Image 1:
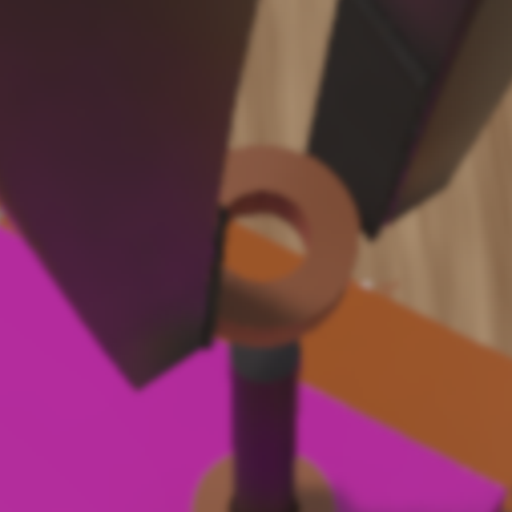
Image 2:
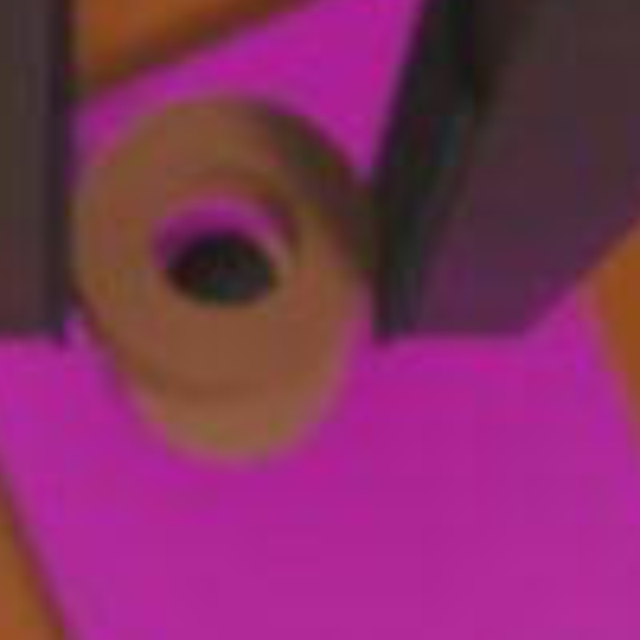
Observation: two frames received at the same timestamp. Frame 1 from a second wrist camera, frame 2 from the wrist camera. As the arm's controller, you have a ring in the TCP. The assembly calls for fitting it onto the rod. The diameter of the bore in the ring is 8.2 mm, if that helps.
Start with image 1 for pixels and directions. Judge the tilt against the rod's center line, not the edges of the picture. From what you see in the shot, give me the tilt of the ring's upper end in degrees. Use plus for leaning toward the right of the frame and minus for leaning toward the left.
4°
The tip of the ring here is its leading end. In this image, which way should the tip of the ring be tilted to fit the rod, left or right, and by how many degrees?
Right, 4 degrees
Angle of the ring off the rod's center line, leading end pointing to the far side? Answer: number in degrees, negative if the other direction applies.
15
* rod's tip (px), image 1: (265, 350)
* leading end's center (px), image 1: (258, 258)
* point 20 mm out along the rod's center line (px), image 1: (266, 216)
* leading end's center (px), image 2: (217, 271)
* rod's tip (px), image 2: (222, 287)
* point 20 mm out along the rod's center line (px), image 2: (213, 236)
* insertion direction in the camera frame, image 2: [0.09, -0.08, 0.99]
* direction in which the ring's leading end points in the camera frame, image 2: [-0.01, 0.17, 0.99]
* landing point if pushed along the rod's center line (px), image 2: (223, 303)
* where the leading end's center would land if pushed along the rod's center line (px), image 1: (258, 344)
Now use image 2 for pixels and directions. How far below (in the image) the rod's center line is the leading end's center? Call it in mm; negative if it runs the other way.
0.9
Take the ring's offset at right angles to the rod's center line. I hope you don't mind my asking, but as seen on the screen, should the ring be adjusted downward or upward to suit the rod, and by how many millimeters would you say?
Upward, 0.9 mm
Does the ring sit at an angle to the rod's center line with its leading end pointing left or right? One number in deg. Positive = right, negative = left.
-5
